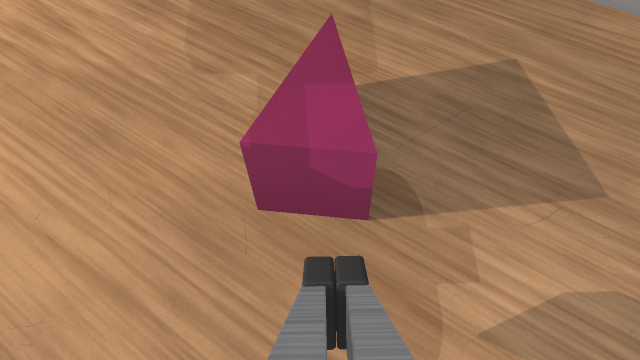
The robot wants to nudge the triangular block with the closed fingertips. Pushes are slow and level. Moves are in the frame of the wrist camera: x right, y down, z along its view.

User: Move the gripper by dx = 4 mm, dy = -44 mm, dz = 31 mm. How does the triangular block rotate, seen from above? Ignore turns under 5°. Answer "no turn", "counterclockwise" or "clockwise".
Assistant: counterclockwise

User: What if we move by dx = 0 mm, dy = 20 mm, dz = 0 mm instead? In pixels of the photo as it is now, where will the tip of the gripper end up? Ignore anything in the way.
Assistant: (334, 355)

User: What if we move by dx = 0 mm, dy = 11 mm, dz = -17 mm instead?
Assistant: (336, 350)

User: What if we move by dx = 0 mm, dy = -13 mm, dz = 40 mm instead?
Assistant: (330, 227)
